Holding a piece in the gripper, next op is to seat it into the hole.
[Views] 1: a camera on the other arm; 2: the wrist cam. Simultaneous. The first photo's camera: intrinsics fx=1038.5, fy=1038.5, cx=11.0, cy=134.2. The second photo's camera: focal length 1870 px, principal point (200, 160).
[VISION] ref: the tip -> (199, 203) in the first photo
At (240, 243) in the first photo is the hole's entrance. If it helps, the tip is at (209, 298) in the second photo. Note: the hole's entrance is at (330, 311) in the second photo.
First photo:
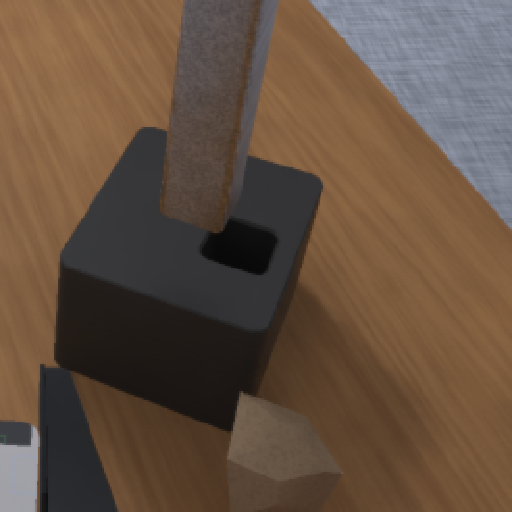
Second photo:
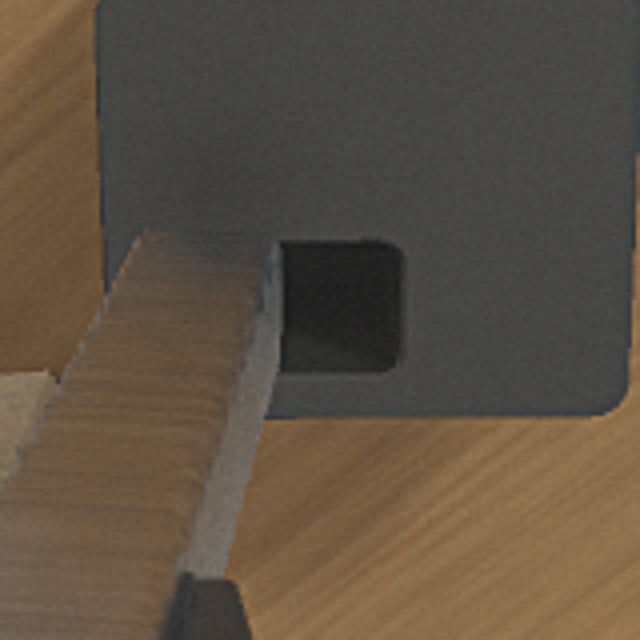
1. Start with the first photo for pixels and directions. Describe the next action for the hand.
Tilt the piece's back end 6° away from the viewer, pivoting on its tip. Move the piece 12 mm to the right and 13 mm away from the viewer. Then guide it straight in.

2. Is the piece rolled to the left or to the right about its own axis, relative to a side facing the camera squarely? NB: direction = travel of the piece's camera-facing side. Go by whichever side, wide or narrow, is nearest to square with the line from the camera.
Left
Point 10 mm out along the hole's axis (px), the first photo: (246, 217)
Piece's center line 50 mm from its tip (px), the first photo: (223, 53)
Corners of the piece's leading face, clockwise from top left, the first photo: (182, 174), (237, 193), (218, 233), (160, 213)
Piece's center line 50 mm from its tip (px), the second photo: (135, 486)
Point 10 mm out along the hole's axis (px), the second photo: (332, 338)
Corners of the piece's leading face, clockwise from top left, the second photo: (144, 233), (274, 239), (273, 362), (145, 355)
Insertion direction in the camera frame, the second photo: [0.04, -0.26, 0.96]
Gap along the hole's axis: 23 mm
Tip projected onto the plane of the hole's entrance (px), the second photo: (214, 238)
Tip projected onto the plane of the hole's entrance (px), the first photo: (188, 266)

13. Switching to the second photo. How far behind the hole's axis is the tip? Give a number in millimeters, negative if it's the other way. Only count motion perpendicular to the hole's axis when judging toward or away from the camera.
-10

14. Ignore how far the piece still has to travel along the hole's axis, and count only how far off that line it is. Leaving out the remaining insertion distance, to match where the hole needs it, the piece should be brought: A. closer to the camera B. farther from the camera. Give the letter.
B

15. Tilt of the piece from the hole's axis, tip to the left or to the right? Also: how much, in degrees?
Right, 6°

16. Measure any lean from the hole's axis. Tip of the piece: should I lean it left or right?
Left.
